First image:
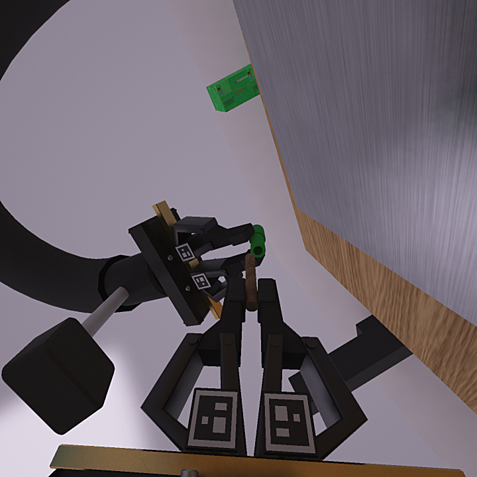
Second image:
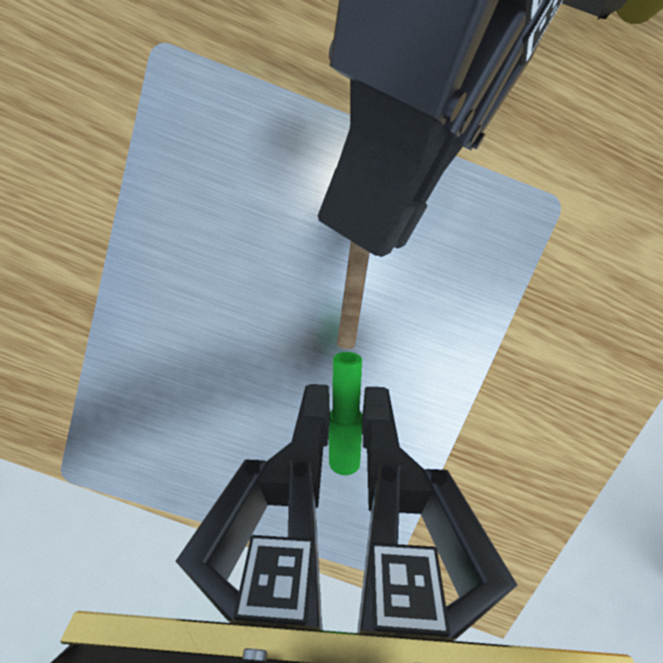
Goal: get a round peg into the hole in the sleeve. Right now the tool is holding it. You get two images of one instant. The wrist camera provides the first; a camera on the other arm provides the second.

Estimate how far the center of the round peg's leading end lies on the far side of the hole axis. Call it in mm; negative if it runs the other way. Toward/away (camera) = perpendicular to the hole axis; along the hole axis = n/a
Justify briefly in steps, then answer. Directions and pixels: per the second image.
The second image: tip at (346, 344), hole at (347, 358)
The first image: tip at (250, 257), hole at (258, 250)
Let g be the gap along the axis, d the offset away from the second image's camera, and s the offset to the right in the second image
s ≈ -0.8 mm
In the second image it looks 4.9 mm out along the axis: 0.87 g + 0.49 d = 4.9
In the first image it looks -6.2 mm across the axis (right is positive): 0.94 d + 0.34 s = -6.2
Solving: g = 9.2 mm, d = -6.3 mm
Final answer: -6.3
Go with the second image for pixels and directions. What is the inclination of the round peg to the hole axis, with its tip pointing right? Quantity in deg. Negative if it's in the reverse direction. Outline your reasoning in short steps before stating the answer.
Tip at (346, 344)
30 mm back along its center line: (357, 263)
If it were straight, that would be at (348, 262)
The difference has a component of 9.8 px right
At about 3.08 px/mm, that's 9.8 / 3.08 = 3.2 mm
Its back end leans asin(3.2 / 30) = 6° that way, so its tip points left
Final answer: -6
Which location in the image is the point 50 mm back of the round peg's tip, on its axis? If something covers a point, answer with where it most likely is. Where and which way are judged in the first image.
(251, 301)
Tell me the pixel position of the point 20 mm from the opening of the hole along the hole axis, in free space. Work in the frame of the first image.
(258, 260)
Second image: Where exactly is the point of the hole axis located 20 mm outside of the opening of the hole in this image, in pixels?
(349, 310)
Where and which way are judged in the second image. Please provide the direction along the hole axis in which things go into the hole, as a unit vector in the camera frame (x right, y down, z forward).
[0.00, 0.91, 0.41]
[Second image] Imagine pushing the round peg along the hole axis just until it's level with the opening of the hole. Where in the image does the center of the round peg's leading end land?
(345, 366)
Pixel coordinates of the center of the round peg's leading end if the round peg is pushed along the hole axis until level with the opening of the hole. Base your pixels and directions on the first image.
(250, 252)
